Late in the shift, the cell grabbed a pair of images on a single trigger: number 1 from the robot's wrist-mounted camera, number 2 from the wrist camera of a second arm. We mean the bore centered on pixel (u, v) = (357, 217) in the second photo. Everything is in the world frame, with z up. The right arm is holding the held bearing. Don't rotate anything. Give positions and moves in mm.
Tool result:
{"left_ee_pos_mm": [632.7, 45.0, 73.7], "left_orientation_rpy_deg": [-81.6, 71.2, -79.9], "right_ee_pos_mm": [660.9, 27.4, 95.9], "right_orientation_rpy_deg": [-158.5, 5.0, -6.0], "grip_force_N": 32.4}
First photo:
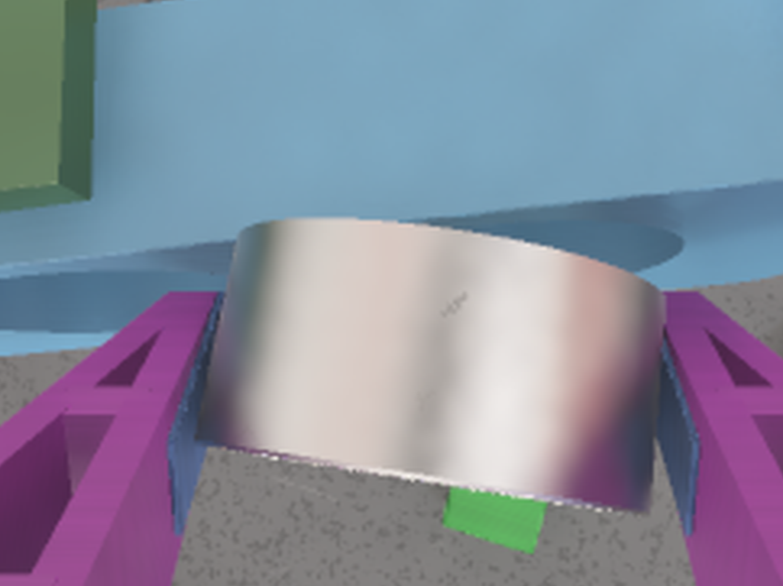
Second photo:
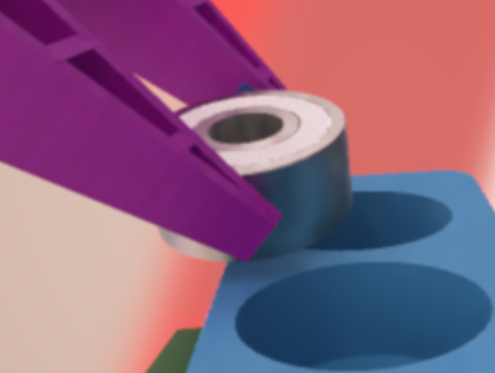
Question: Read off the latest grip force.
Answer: 32.4 N
